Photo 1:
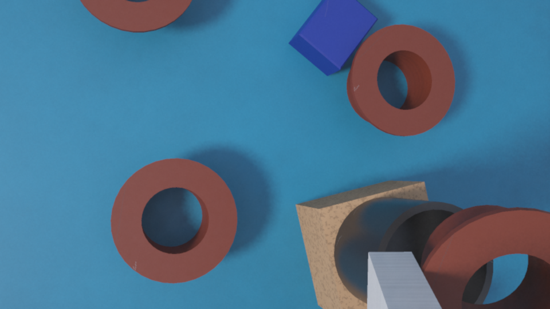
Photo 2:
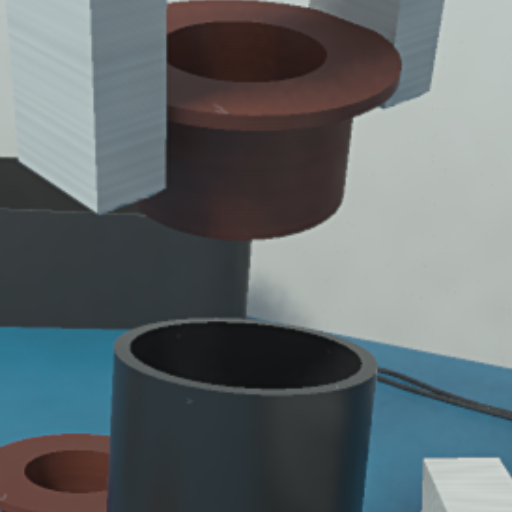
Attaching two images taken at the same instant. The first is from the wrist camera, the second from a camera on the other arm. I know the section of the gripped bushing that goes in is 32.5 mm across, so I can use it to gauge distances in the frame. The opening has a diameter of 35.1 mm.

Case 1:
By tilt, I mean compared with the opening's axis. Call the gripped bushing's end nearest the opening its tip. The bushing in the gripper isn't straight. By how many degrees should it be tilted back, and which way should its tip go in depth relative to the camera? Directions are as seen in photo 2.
21°, tip toward the camera

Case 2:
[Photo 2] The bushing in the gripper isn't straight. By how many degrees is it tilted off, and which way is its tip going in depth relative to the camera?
21°, tip away from the camera

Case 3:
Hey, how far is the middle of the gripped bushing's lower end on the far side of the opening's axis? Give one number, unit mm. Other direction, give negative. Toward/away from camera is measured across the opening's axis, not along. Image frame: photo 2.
3.5

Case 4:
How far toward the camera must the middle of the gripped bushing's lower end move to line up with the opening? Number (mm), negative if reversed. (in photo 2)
3.5
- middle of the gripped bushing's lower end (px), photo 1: (483, 263)
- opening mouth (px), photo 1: (436, 267)
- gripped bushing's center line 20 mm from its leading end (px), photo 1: (511, 299)
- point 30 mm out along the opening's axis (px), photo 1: (496, 286)
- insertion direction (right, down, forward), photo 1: [-0.24, 0.03, 0.97]
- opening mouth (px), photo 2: (245, 351)
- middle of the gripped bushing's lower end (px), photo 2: (235, 184)
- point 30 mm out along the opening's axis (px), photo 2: (260, 153)
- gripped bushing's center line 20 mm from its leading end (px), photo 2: (241, 56)
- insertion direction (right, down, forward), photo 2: [-0.07, 0.97, 0.22]
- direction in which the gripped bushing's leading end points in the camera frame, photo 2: [-0.04, 0.83, 0.56]
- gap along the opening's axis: 24.8 mm
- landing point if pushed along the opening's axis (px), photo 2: (223, 343)
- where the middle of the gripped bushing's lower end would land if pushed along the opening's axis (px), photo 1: (435, 251)
